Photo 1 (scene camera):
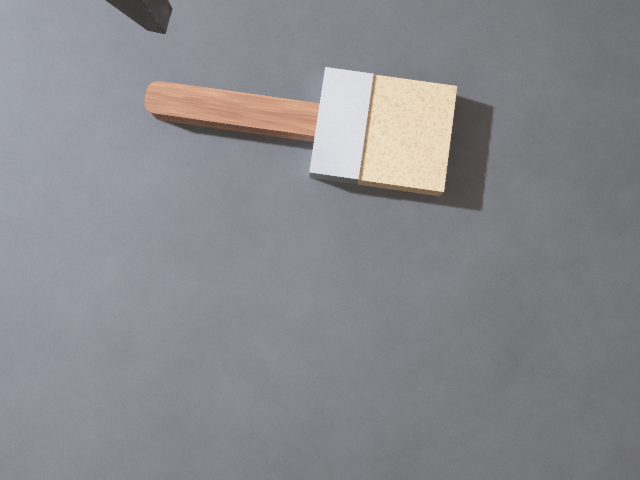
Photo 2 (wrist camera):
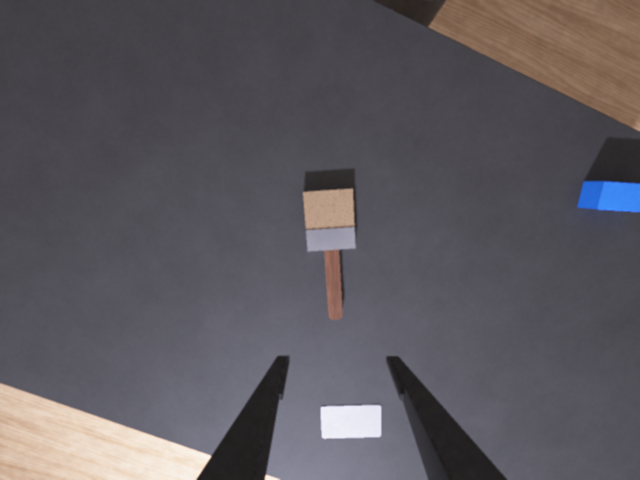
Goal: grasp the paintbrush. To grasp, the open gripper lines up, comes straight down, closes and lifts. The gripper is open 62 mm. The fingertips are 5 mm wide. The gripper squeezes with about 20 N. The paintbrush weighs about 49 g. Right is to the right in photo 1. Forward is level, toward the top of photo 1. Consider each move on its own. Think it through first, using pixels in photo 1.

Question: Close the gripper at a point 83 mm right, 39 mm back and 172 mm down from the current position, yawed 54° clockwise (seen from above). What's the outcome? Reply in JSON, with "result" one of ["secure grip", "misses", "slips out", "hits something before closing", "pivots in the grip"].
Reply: Open fingertips: (360, 203) and (465, 158)
Their height above the table: 3 mm
Way in: clear.
The fingers overlap it by 9 mm from their tips.
They meet a corner or a slope.
That's too steep for friction to hold.
Answer: {"result": "slips out"}

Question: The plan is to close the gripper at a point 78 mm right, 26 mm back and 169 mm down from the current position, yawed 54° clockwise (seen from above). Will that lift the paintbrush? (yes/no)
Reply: Open fingertips: (350, 177) and (456, 131)
Their height above the table: 6 mm
Way in: a finger hits the paintbrush at (351, 178).
Answer: no
